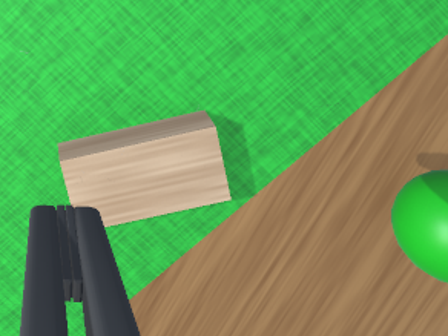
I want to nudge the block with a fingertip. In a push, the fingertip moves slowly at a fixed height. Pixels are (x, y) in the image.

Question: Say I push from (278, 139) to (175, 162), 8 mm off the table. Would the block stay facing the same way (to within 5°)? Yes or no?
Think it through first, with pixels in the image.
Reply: In the image, it goes mostly left.
The center of mass is at (142, 170).
The push's line passes through the center of mass.
Pushing left, through the center of mass, slides it with almost no turn.
Answer: Yes
